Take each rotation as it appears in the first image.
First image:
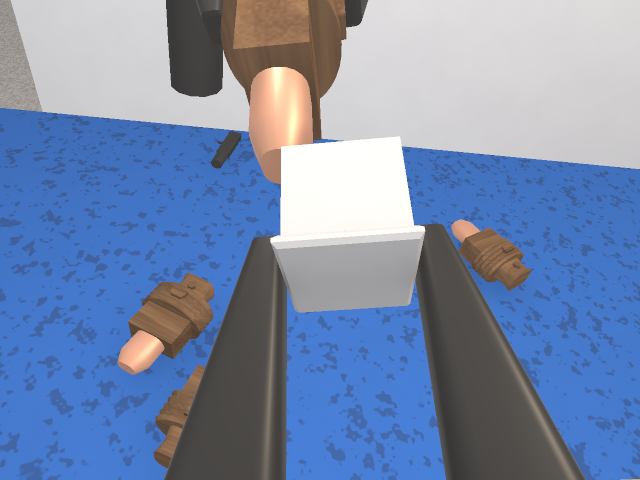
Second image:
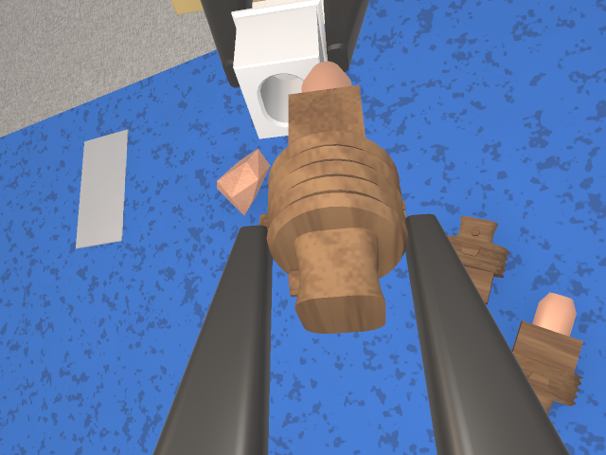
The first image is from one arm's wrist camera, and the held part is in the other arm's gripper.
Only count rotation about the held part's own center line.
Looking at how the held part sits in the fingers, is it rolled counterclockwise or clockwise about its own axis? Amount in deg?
Clockwise, 3 degrees
